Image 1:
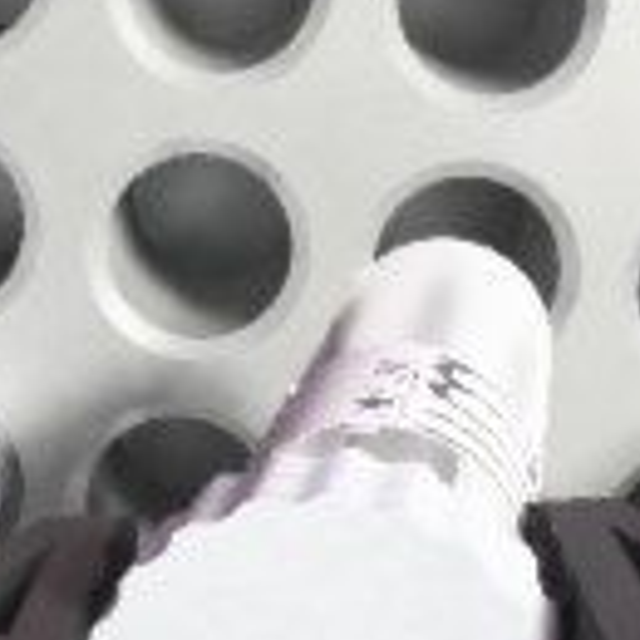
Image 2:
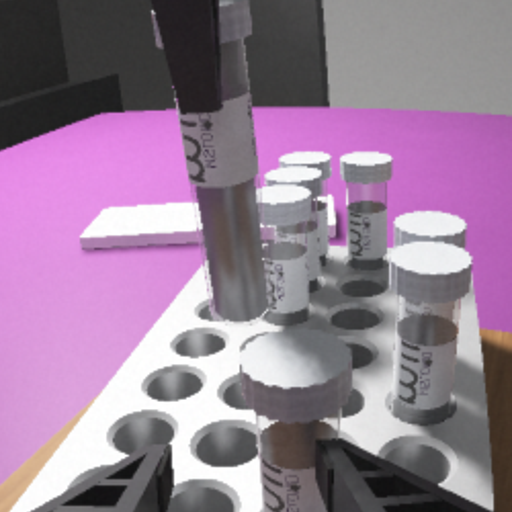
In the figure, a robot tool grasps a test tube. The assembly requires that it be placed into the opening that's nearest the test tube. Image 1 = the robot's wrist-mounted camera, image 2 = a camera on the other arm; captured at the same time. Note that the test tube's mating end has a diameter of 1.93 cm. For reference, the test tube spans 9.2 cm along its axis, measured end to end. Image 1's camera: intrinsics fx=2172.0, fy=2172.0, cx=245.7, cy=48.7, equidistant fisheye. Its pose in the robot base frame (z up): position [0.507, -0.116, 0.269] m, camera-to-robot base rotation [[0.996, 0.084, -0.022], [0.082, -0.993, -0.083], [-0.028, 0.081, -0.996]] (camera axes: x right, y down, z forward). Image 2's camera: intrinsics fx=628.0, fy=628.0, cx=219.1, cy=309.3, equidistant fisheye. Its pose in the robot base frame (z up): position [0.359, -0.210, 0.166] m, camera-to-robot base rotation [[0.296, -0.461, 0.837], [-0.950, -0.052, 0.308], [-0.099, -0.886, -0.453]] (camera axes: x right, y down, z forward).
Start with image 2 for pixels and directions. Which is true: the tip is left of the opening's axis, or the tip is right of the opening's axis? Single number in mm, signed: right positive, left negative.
-0.7

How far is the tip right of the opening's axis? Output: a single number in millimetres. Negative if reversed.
-0.7

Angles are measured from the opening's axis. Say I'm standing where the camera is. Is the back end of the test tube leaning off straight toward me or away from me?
Toward

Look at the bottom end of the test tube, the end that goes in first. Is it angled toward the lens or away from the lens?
away

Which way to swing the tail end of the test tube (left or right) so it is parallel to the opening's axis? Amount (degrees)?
Right, 1.9°

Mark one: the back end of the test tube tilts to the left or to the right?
left

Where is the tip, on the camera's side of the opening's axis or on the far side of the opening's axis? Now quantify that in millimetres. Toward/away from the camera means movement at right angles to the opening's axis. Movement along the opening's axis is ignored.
Camera's side, 4.6 mm

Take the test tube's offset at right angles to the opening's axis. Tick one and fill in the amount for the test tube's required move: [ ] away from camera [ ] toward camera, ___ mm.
Away from camera, 4.6 mm

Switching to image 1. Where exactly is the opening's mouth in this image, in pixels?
x=468, y=272

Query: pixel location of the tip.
x=443, y=342

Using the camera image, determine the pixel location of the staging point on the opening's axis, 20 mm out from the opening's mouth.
x=483, y=310

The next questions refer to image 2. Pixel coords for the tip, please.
x=242, y=310

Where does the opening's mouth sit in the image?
x=251, y=389

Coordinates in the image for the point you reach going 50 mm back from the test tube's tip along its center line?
x=221, y=157

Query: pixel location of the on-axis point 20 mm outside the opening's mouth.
x=247, y=339

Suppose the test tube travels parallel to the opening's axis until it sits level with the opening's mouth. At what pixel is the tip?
x=250, y=397

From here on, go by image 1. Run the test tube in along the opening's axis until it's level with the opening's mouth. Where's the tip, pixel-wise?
x=424, y=275

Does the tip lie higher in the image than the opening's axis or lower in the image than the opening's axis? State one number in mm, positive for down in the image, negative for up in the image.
0.3
